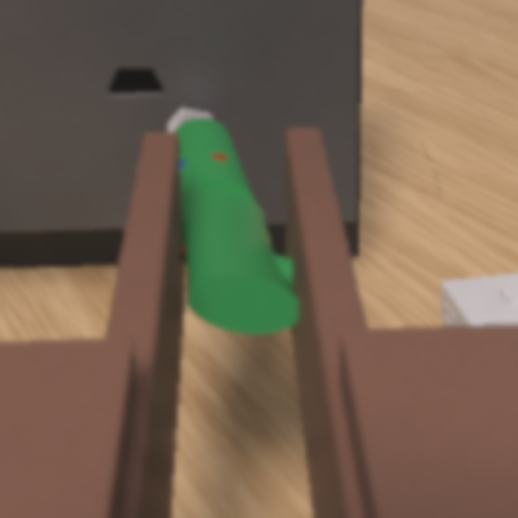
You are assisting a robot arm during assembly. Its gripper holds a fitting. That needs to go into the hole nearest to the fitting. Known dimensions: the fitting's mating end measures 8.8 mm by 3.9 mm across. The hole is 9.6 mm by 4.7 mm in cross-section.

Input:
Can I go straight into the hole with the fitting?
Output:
Not yet. Tilt the fitting's rear end 4° left and 6° away from the camera, pivoting on its tip. Twist it 15° counterclockwise, as seen from its rear end. Shift the fitting 1.12 cm left and 0.46 cm towards the camera. Then slide it straight in.
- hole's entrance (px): (135, 82)
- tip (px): (193, 120)
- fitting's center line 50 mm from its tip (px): (218, 210)
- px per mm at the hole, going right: 5.7
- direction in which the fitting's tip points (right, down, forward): [-0.14, -0.25, 0.96]
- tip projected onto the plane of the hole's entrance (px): (194, 116)
